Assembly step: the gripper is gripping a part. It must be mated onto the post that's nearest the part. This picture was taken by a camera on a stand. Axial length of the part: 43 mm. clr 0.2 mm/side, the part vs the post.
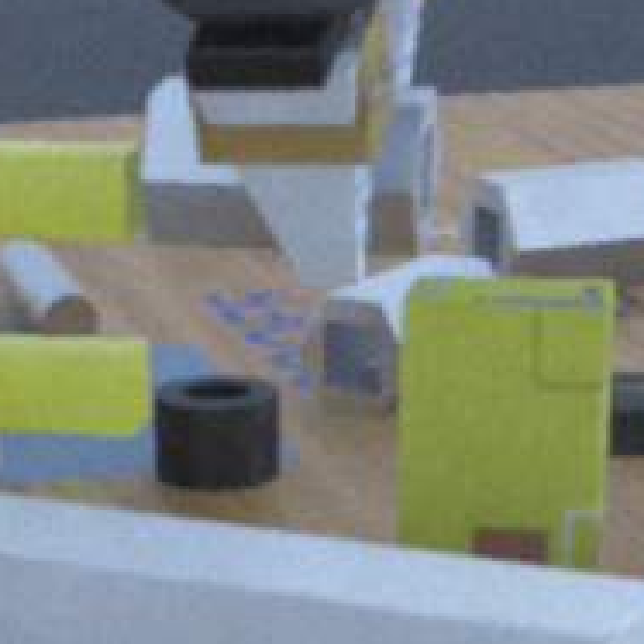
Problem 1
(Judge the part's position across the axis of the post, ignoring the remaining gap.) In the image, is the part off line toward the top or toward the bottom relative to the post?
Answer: Toward the top
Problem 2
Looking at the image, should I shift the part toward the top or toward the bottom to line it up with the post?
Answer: Shift it toward the bottom of the image.
